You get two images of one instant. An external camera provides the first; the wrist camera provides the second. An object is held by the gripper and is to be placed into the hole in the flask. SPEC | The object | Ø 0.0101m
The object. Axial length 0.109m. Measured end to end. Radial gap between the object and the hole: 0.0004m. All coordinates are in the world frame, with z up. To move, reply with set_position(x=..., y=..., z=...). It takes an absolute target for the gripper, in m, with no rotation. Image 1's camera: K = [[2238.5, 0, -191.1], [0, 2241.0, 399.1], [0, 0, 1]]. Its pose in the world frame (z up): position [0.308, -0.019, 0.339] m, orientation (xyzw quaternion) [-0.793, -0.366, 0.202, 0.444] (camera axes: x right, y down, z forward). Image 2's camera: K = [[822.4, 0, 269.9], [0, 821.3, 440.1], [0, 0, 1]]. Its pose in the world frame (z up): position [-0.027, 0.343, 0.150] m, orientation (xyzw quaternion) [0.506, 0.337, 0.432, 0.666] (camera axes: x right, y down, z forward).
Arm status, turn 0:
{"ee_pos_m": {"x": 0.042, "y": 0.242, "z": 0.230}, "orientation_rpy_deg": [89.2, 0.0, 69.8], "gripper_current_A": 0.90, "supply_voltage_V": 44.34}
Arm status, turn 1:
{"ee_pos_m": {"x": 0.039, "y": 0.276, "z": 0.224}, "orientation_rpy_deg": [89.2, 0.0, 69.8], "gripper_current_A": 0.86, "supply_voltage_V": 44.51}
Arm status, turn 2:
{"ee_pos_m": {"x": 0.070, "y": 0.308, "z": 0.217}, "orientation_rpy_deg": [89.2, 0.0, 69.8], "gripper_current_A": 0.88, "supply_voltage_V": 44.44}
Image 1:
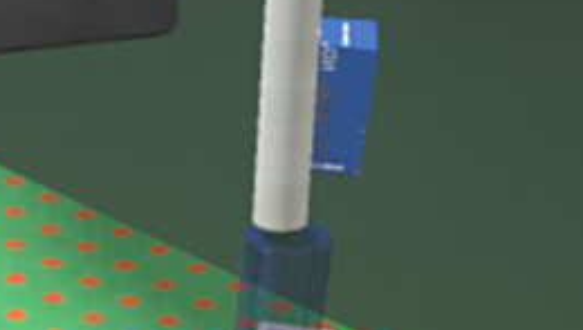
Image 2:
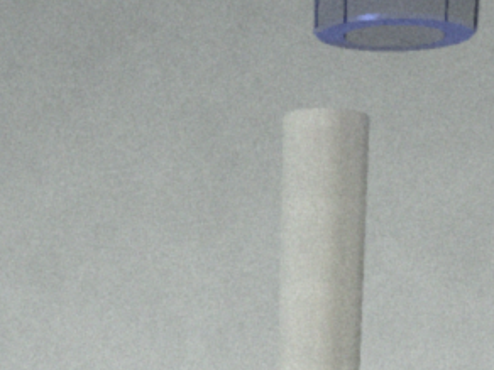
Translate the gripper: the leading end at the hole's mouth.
set_position(x=0.066, y=0.317, z=0.209)
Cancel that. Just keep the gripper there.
set_position(x=0.070, y=0.308, z=0.217)
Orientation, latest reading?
[89.2, 0.0, 69.8]
